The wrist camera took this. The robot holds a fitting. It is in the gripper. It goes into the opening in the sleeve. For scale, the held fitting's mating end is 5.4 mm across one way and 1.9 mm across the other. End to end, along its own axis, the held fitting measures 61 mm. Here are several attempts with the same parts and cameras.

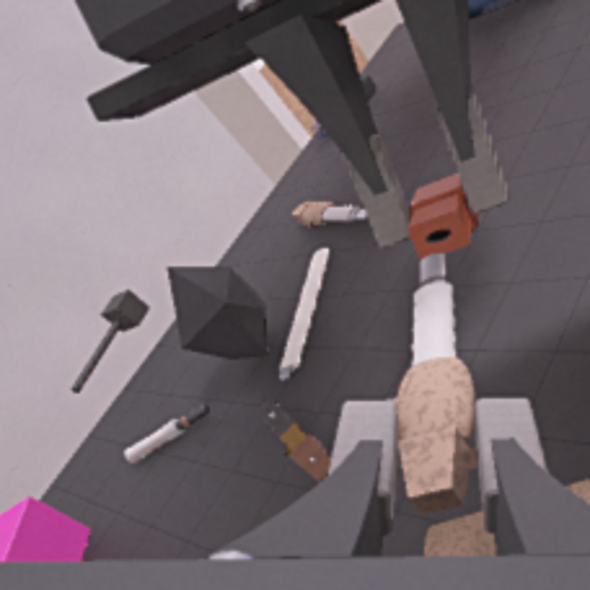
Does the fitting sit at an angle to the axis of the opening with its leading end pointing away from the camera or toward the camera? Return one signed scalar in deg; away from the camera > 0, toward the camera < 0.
-14
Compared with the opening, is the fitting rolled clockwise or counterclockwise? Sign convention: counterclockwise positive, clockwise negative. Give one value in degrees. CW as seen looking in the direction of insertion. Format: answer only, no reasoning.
0
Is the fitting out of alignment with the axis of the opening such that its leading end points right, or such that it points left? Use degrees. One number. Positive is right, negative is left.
-10
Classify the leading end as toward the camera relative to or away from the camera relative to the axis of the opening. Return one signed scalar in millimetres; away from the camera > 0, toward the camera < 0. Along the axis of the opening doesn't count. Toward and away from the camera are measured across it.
1.1
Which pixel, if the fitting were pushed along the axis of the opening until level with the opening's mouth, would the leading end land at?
(437, 240)
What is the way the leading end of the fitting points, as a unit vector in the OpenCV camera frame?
[0.00, -0.73, 0.69]
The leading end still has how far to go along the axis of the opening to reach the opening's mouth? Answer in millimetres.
10.7 mm

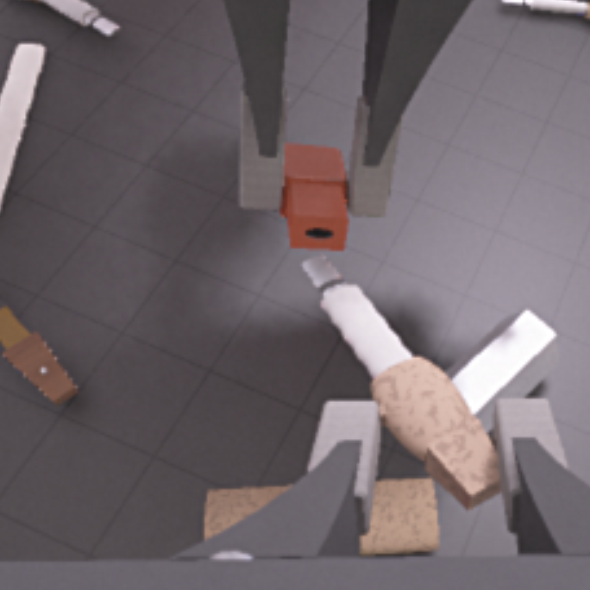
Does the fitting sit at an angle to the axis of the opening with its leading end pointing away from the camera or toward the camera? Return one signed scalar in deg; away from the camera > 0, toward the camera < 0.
-4
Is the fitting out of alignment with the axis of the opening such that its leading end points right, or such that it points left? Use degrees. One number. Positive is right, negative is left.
-21
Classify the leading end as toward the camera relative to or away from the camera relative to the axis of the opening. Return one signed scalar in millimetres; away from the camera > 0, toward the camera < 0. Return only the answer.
-2.7
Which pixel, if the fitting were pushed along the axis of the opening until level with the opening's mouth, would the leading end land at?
(308, 224)
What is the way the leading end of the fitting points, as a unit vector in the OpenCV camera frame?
[-0.53, -0.68, 0.50]
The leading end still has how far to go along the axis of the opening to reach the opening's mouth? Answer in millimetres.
12.4 mm

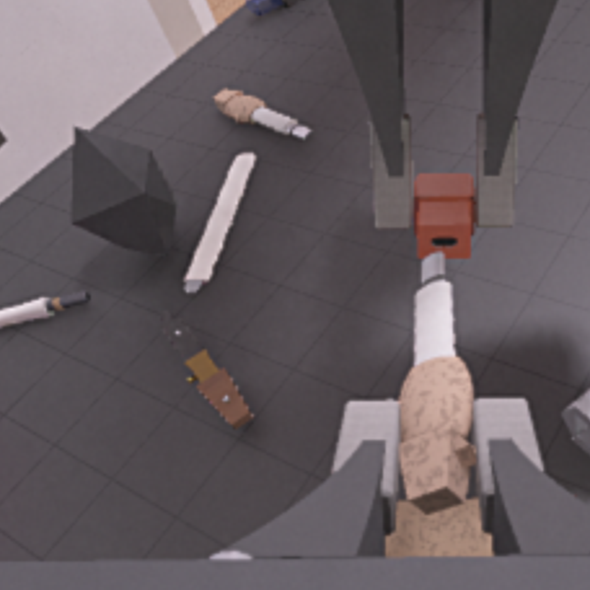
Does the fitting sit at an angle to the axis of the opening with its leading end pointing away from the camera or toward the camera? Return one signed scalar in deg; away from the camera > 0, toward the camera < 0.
-9
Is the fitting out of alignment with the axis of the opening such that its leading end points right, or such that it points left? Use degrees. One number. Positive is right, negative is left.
-1
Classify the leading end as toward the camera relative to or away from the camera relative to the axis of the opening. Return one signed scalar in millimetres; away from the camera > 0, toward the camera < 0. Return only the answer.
-1.9
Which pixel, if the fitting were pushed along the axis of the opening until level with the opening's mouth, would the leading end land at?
(433, 234)
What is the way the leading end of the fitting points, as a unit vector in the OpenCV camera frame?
[0.00, -0.73, 0.69]
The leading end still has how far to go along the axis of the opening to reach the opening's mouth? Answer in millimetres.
11.4 mm

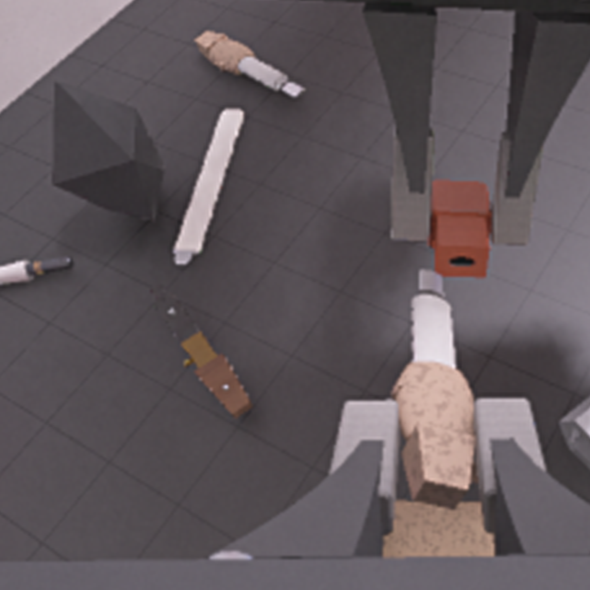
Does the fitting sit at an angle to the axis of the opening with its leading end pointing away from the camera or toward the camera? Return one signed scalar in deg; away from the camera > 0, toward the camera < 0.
4
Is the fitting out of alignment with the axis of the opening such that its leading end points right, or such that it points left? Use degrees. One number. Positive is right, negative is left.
-1
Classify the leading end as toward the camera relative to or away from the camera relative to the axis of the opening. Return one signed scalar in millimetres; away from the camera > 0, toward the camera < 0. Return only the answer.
-3.5
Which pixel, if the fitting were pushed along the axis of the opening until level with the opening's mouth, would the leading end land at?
(429, 250)
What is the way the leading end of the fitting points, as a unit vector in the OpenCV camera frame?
[-0.02, -0.66, 0.75]
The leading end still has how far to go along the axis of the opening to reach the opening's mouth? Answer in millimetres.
9.0 mm

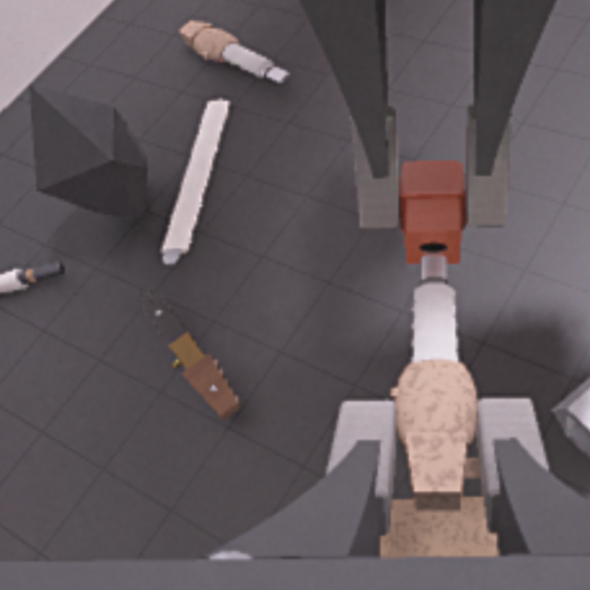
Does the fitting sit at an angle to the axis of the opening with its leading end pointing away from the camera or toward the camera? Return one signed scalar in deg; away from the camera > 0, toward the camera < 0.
0
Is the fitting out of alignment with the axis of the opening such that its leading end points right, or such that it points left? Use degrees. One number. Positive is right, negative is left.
0
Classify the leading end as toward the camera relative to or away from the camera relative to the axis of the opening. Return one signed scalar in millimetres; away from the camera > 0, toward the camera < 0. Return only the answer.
0.0
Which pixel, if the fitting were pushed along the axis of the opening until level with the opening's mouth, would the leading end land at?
(433, 247)
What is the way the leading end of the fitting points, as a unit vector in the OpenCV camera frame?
[0.00, -0.73, 0.69]
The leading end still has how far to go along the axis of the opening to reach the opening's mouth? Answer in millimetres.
3.7 mm

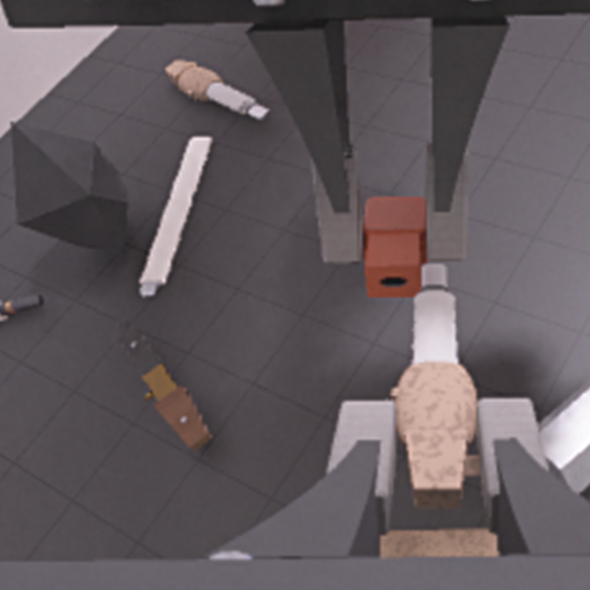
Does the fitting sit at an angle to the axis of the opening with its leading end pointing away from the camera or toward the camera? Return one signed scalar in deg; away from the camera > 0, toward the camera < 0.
0
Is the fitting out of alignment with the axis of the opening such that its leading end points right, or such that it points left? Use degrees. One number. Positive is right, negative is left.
0
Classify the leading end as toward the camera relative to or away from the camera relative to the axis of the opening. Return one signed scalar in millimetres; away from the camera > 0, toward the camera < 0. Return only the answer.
-4.3
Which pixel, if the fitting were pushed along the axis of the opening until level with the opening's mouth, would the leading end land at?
(433, 266)
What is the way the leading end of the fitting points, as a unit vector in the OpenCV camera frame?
[0.00, -0.69, 0.72]
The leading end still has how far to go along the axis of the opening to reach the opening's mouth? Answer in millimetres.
0.2 mm

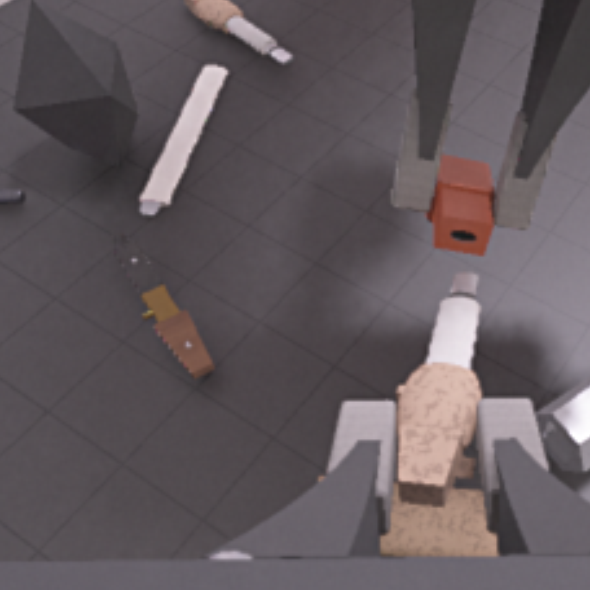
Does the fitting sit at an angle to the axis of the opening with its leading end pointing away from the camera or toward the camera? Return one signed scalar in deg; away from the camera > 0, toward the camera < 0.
4
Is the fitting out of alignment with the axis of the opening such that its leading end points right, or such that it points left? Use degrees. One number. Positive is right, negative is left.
9
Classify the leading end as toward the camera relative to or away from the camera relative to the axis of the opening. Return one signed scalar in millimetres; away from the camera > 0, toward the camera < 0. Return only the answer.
3.3
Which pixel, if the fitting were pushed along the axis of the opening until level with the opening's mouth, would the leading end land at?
(463, 248)
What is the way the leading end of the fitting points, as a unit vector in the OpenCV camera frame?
[0.16, -0.65, 0.74]
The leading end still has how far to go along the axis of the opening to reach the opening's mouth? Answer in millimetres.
10.6 mm

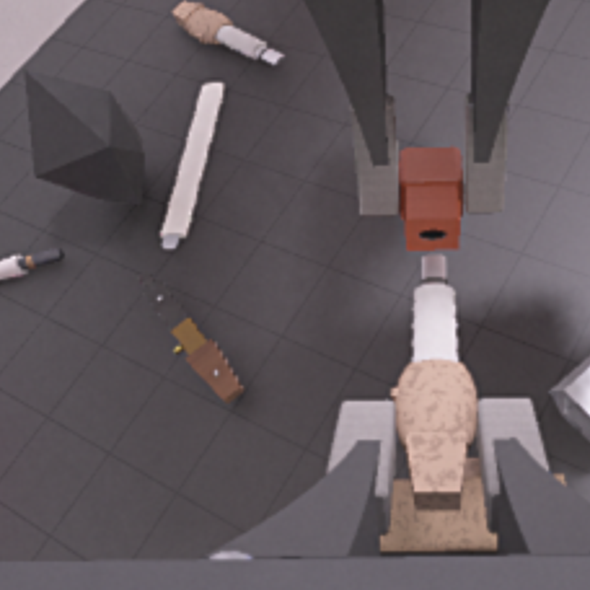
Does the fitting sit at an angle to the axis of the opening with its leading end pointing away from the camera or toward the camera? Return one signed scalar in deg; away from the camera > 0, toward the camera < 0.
2
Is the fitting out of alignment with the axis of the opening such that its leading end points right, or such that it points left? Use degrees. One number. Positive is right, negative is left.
1
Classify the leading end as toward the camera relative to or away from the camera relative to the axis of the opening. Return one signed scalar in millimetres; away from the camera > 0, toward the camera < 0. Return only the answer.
0.0
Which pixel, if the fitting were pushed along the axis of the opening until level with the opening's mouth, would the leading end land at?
(432, 234)
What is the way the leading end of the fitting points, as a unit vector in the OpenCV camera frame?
[0.00, -0.73, 0.69]
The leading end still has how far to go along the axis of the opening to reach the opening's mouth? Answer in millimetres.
8.1 mm
